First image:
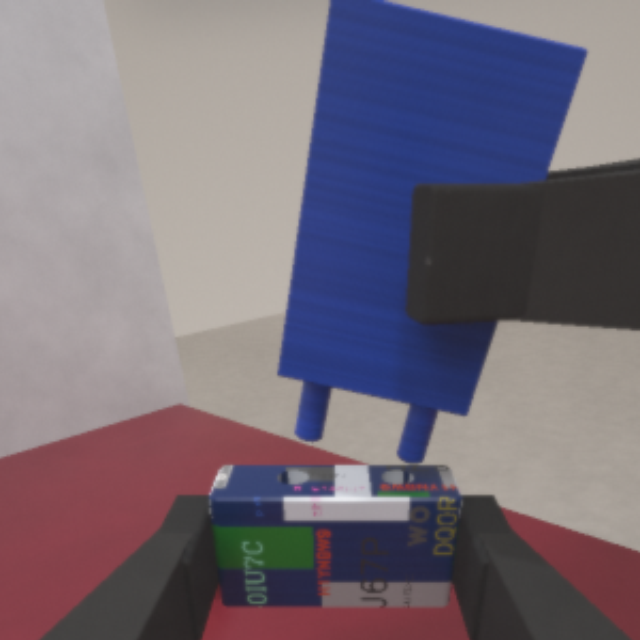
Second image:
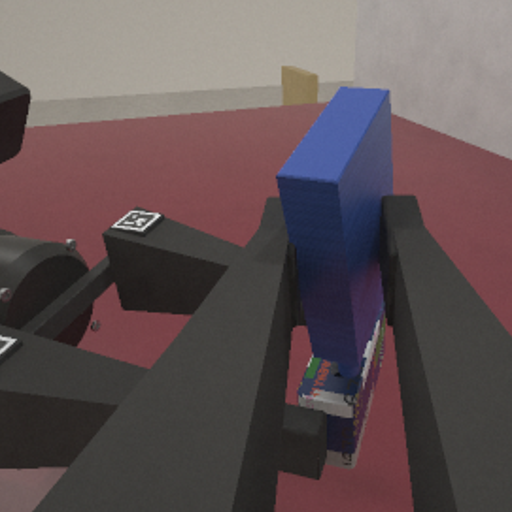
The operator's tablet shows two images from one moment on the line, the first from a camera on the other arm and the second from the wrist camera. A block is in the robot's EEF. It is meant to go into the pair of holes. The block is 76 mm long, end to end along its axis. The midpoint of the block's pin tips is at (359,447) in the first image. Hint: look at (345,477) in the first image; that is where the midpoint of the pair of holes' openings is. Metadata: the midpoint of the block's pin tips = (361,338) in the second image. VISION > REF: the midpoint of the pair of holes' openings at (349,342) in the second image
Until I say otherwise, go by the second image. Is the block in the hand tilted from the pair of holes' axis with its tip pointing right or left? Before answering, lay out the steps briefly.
Tip at (361,338)
50 mm back along its center line: (348,216)
If it were straight, that would be at (363,197)
The difference has a component of 14.7 px left
At about 3.84 px/mm, that's 14.7 / 3.84 = 3.8 mm
Its tail end leans asin(3.8 / 50) = 4° that way, so its tip points right
Answer: Right

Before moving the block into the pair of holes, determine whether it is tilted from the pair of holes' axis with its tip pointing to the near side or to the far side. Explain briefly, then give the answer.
If it were straight, the block would be seen about 48° from end-on
It's seen about 38° from end-on
Its tail end leans 48 - 38 = 10° to the near side, so its tip points to the far side
Answer: Far side

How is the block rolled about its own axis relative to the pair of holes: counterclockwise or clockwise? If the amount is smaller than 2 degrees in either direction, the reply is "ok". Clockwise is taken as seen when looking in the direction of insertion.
Clockwise

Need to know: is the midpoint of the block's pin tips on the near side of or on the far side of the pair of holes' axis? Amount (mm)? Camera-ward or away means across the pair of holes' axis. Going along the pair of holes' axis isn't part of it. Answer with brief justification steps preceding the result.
The second image: tip at (361,338), pair of holes at (349,342)
The first image: tip at (359,447), pair of holes at (345,477)
Let g be the gap along the axis, d the offset away from the second image's camera, and s the offset to the right in the second image
s ≈ 3.5 mm
In the second image it looks 1.2 mm out along the axis: 0.74 g + 0.68 d - 0.01 s = 1.2
In the first image it looks 3.1 mm across the axis (right is positive): -0.97 d - 0.23 s = 3.1
Solving: g = 5.4 mm, d = -4.0 mm
Answer: Near side, 4.0 mm

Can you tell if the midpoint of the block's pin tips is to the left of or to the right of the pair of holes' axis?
Right

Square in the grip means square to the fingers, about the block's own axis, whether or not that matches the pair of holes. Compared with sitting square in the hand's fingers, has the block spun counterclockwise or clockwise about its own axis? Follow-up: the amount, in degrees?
Clockwise, 19 degrees
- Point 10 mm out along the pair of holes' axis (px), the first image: (345,436)
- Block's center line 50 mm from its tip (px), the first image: (415,204)
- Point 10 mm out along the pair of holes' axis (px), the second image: (350,318)
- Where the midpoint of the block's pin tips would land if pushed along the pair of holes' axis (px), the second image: (360,351)
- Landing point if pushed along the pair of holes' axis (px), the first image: (358,469)
